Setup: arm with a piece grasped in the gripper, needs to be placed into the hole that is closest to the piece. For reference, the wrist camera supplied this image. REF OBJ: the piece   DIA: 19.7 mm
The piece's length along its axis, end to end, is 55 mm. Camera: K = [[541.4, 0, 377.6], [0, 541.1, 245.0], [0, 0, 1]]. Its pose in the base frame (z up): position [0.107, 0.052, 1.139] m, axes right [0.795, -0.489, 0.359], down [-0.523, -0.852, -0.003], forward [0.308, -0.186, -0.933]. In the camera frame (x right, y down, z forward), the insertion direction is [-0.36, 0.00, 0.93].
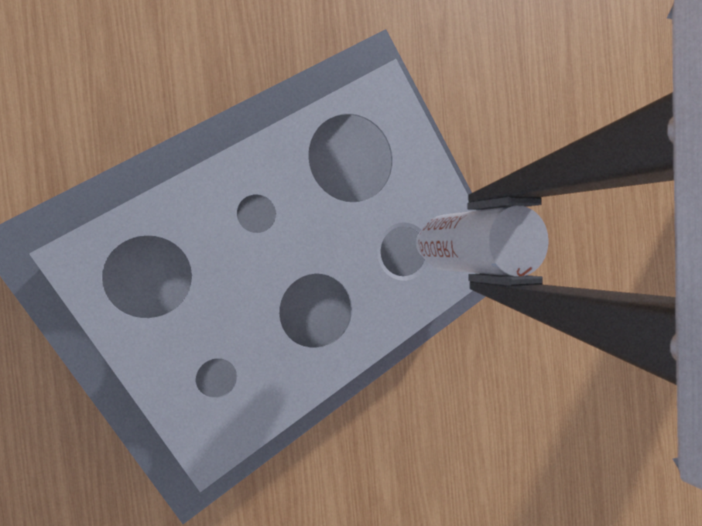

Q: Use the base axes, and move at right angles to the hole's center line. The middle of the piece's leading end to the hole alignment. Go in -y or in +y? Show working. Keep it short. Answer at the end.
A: Move down in the image ≈ 3.5 mm, along [-0.53, -0.85, 0.00]
Move away from the camera ≈ 8.1 mm, along [0.85, -0.53, 0.00]
y: 3.5 × -0.85 + 8.1 × -0.53 = -7.3 mm
=> -y
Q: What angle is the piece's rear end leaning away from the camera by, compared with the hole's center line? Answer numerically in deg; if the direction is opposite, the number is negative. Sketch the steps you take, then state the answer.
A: Tip at (430, 242)
50 mm back along its center line: (509, 241)
If it were straight, that would be at (509, 241)
The difference has a component of 0.0 px away from the camera
At about 2.95 px/mm, that's 0.0 / 2.95 = 0.0 mm
Its rear end leans asin(0.0 / 50) = 0° that way
=> 0
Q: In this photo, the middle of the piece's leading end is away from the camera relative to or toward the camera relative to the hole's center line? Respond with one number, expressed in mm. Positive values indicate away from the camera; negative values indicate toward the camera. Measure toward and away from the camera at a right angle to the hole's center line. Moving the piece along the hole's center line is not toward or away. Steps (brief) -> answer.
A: Tip at (430, 242), hole at (404, 251)
Gap along the axis ≈ 42.6 mm
Pushed straight in, it lands at (387, 243)
Its miss has a component of 16.7 px toward the camera
Scale that way ≈ 2.05 px/mm
Offset = 16.7 / 2.05 = 8.1 mm
=> -8.1
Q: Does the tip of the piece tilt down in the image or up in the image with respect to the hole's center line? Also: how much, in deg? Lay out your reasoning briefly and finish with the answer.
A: Tip at (430, 242)
50 mm back along its center line: (509, 241)
If it were straight, that would be at (509, 241)
The difference has a component of 0.4 px up in the image
At about 3.48 px/mm, that's 0.4 / 3.48 = 0.1 mm
Its rear end leans asin(0.1 / 50) = 0° that way
=> 0°
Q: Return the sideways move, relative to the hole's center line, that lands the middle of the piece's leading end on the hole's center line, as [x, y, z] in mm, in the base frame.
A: [5.1, -7.3, 0.0]
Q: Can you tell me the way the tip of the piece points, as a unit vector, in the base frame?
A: [0.00, 0.00, -1.00]
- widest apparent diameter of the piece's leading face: 32 px
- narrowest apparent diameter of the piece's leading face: 29 px
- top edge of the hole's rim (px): (404, 226)
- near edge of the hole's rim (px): (381, 251)
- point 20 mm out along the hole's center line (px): (423, 251)
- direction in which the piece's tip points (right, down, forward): [-0.36, 0.01, 0.93]
